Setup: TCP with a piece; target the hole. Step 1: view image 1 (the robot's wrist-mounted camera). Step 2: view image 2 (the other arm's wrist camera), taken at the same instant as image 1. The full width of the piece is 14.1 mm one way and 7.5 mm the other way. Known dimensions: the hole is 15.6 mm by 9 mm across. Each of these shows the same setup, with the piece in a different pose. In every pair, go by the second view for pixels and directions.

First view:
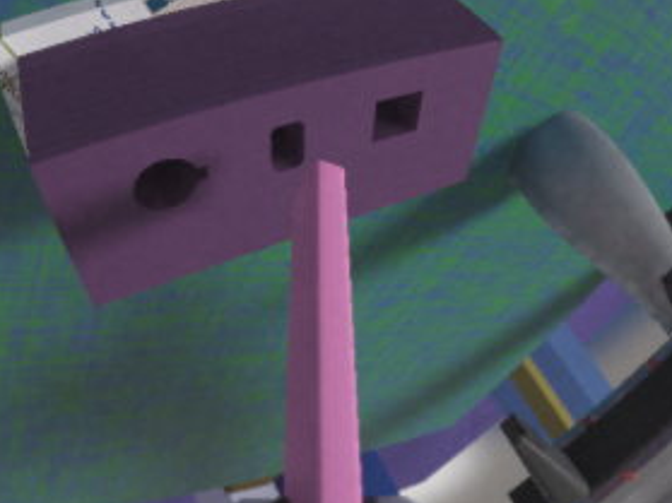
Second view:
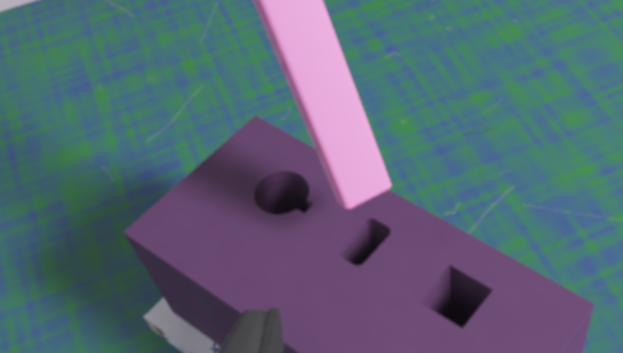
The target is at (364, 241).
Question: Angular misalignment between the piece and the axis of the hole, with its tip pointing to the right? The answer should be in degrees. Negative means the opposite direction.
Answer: 10

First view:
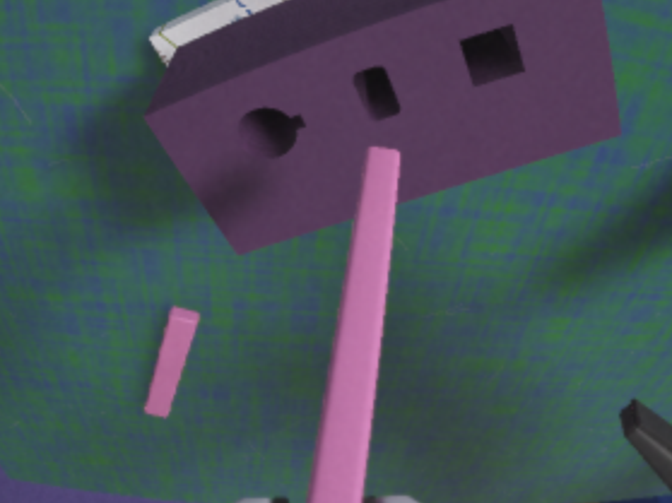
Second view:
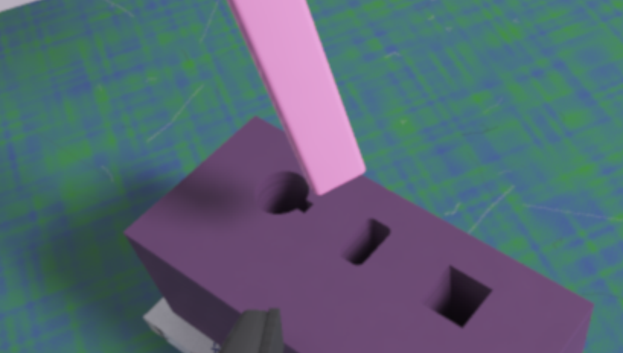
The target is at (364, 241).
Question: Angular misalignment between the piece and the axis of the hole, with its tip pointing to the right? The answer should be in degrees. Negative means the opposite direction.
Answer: 7

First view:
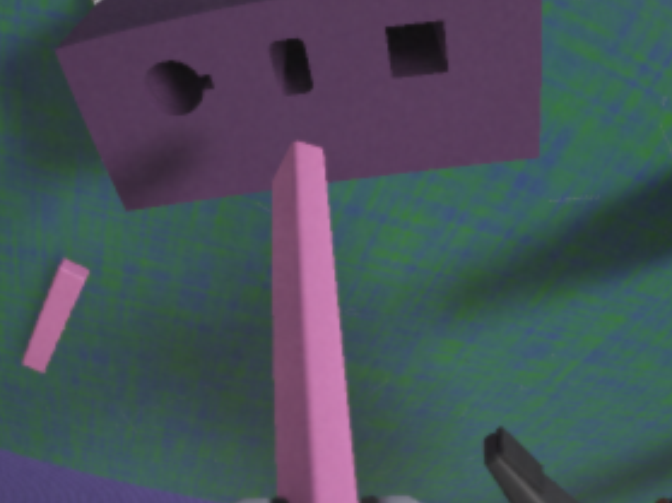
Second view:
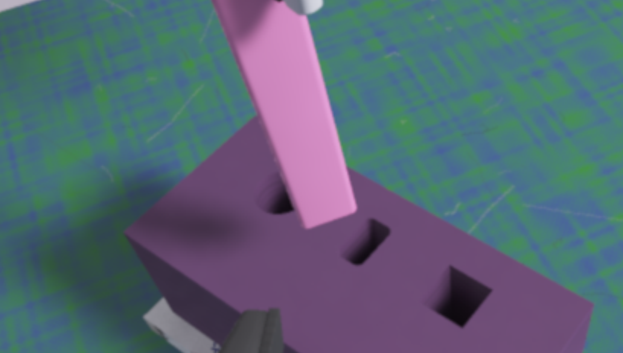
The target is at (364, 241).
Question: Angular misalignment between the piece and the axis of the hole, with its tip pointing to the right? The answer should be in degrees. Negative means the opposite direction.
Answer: 2

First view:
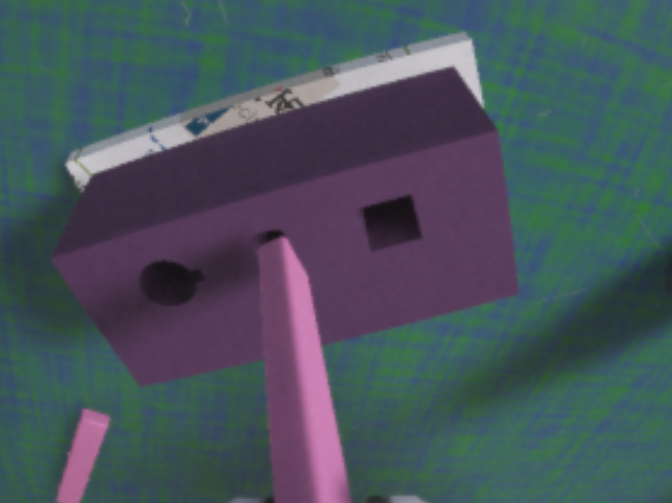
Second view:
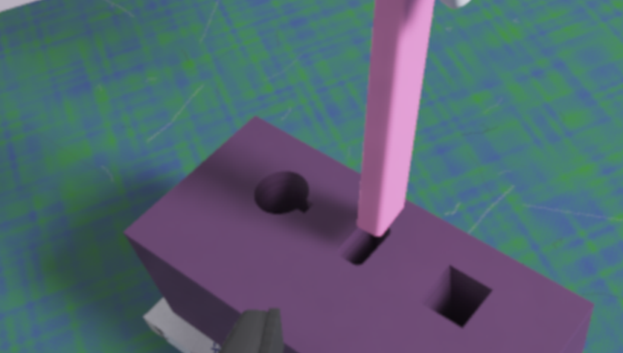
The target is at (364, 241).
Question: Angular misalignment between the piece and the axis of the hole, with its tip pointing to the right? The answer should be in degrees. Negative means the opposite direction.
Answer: -10
